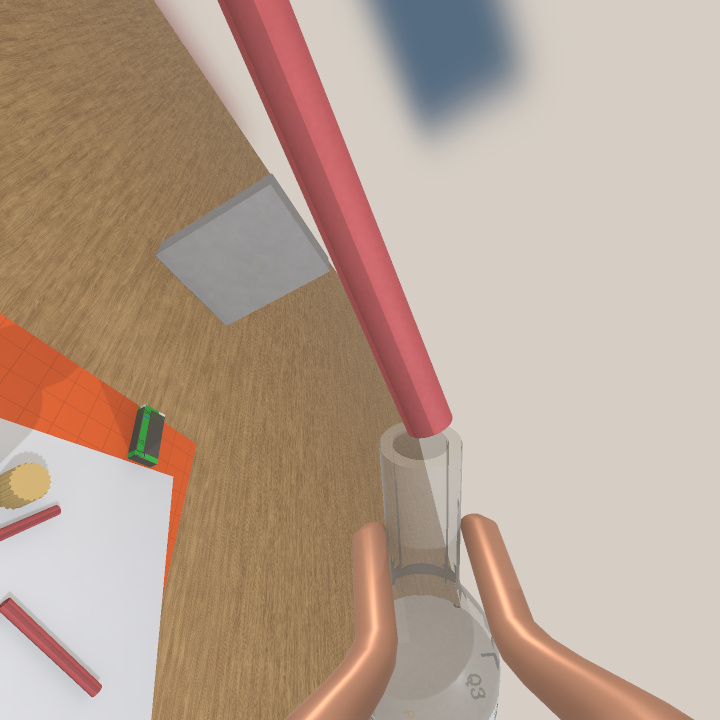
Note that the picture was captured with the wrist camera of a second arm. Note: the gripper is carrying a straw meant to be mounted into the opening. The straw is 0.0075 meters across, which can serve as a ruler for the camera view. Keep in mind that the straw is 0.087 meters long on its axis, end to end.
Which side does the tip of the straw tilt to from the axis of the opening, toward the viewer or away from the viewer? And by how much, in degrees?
2° toward
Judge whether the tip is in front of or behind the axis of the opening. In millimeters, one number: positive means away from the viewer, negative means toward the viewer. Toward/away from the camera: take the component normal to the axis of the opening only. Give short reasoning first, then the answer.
Tip at (429, 423), opening at (420, 442)
Gap along the axis ≈ 4.2 mm
Pushed straight in, it lands at (429, 445)
Its miss has a component of 3.2 px toward the viewer
Scale that way ≈ 3.68 px/mm
Offset = 3.2 / 3.68 = 0.9 mm
So: -0.9
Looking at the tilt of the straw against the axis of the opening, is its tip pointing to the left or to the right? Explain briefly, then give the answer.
Tip at (429, 423)
50 mm back along its center line: (286, 79)
If it were straight, that would be at (423, 28)
The difference has a component of 142.1 px to the left
At about 8.78 px/mm, that's 142.1 / 8.78 = 16.2 mm
Its tail end leans asin(16.2 / 50) = 19° that way, so its tip points to the right
So: Right
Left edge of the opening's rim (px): (392, 442)
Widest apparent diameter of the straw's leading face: 48 px
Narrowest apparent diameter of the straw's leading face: 24 px
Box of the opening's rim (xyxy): [392, 426, 448, 459]
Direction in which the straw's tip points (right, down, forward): [0.39, 0.87, 0.31]
